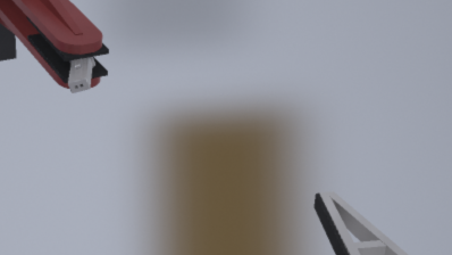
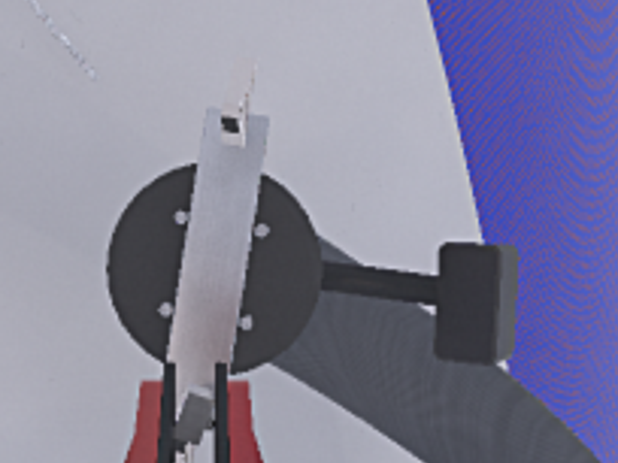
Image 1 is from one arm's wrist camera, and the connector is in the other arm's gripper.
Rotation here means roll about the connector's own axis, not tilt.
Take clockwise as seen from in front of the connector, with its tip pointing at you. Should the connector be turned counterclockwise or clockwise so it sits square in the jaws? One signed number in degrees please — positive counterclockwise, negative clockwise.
-20
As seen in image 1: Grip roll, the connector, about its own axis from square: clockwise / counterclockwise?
Counterclockwise
